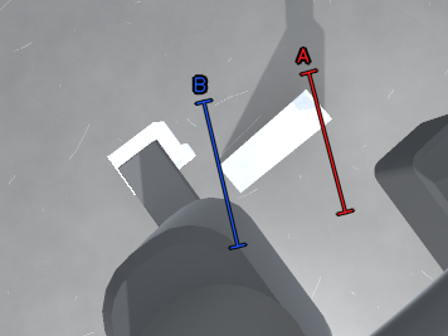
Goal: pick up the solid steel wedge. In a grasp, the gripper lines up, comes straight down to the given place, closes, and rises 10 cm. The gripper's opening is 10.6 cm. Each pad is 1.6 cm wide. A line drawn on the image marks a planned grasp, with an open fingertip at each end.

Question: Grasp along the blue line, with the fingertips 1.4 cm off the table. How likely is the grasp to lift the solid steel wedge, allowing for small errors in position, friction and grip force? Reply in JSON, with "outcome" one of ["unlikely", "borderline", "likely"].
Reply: {"outcome": "unlikely"}
